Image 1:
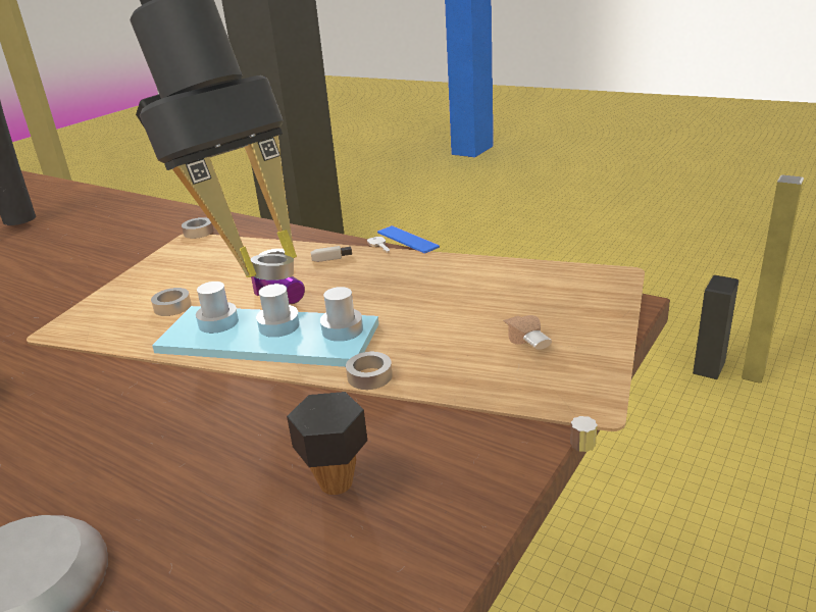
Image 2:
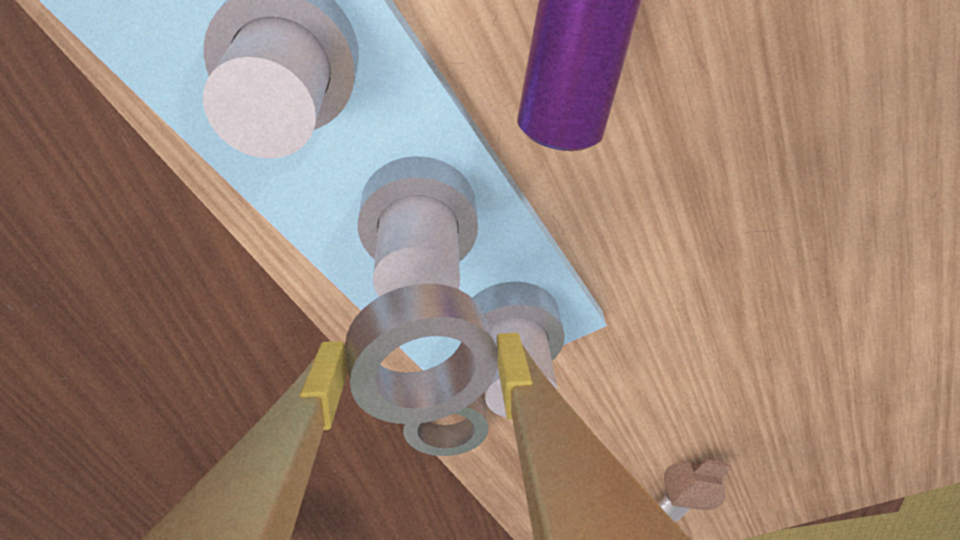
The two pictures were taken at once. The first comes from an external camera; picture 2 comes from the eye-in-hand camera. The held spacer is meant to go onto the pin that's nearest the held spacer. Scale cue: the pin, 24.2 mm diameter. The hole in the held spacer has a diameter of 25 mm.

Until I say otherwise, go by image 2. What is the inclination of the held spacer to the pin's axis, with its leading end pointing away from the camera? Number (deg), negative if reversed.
2.1

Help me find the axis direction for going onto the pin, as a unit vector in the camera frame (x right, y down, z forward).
[-0.06, -0.64, 0.77]

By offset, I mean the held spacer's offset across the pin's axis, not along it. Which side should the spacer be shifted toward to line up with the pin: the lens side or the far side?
the lens side

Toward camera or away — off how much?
4 mm away from the camera.

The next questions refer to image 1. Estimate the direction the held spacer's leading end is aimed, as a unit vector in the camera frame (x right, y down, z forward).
[-0.06, 0.94, 0.33]

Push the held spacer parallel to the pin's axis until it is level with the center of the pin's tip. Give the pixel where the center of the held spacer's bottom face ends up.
(275, 291)

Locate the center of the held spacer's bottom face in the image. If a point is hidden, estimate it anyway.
(272, 273)

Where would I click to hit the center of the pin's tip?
(272, 290)

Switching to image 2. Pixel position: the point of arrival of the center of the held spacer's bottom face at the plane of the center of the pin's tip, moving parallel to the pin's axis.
(418, 293)

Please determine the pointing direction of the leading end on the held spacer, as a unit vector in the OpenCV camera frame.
[-0.26, -0.60, 0.75]

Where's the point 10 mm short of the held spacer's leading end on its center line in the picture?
(424, 365)

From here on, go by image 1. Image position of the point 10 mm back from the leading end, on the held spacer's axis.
(272, 262)

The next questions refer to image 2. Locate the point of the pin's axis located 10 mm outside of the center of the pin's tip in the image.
(416, 306)

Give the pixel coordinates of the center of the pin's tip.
(416, 281)

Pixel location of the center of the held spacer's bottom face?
(417, 338)
